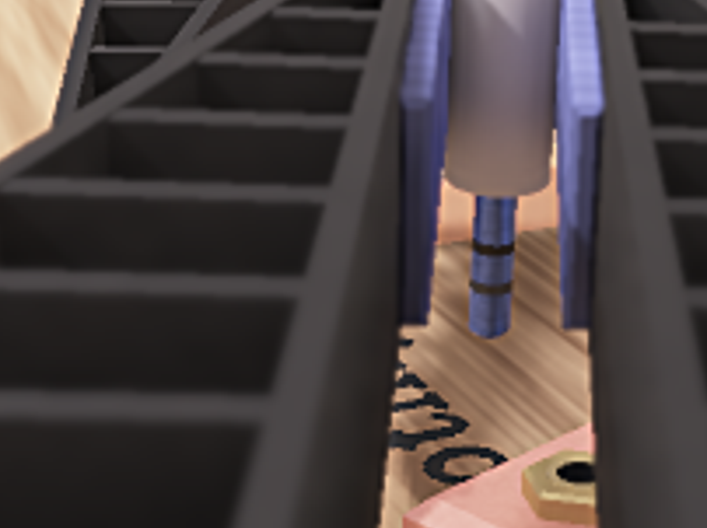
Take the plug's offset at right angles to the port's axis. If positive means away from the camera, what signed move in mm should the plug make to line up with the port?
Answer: -1.6 mm

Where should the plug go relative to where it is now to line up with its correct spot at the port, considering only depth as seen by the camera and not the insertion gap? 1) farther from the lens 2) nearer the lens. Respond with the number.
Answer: 2

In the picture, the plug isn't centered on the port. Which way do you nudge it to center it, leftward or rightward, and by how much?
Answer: Rightward, 8.2 mm

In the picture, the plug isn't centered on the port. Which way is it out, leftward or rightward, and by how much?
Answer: Leftward, 8.2 mm

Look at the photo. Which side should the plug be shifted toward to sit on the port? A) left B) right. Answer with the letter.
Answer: B

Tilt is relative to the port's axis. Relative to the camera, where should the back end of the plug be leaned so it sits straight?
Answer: Away from the camera

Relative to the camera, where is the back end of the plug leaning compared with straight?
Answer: Toward the camera
